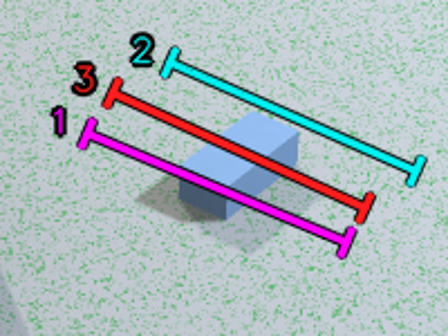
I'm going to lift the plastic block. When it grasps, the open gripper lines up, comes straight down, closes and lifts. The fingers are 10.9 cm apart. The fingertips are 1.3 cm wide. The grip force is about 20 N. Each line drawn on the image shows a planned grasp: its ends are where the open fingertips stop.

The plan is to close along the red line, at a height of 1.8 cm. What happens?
The fingers miss it, and close on air.
